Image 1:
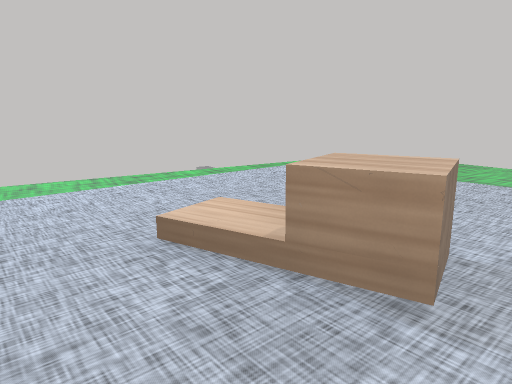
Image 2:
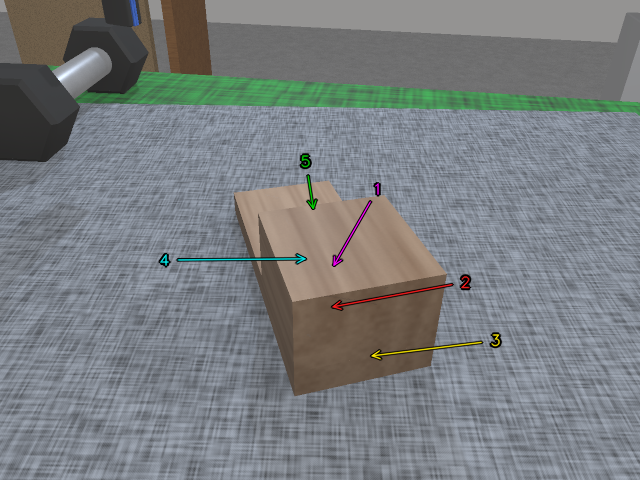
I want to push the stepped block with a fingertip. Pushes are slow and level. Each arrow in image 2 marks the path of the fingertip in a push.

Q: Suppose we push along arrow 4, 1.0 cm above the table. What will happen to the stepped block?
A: It slides, and turns clockwise by about 25° (seen from above).
